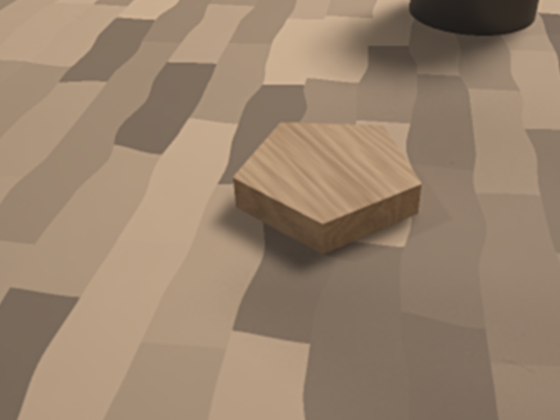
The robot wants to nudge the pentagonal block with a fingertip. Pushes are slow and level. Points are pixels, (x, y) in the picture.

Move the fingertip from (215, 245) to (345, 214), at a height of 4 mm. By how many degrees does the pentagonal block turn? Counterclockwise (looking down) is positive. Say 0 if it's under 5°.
36

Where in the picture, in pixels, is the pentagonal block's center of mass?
(328, 178)
